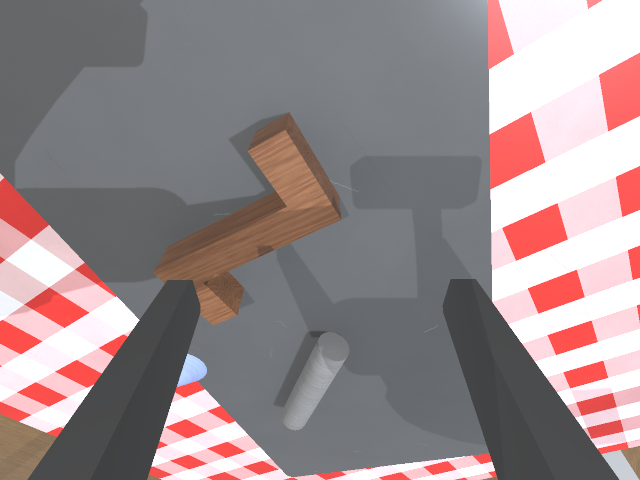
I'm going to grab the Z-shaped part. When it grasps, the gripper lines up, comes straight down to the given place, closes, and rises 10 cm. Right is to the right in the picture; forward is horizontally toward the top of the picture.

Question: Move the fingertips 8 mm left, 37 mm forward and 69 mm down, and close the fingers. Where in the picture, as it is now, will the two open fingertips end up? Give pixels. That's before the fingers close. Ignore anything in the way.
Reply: (205, 113) and (398, 112)

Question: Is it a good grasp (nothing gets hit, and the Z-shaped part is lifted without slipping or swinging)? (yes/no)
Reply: no

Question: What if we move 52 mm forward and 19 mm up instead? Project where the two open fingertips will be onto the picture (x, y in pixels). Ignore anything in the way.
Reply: (111, 176) and (534, 174)

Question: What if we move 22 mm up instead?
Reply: (174, 350) and (469, 349)
